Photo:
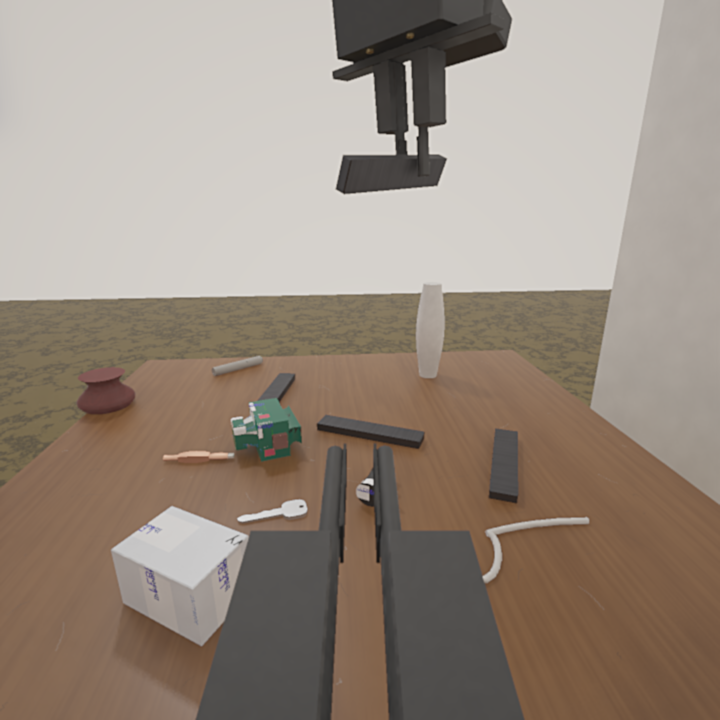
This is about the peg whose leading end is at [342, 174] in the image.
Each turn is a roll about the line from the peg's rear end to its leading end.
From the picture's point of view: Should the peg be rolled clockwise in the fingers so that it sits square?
No
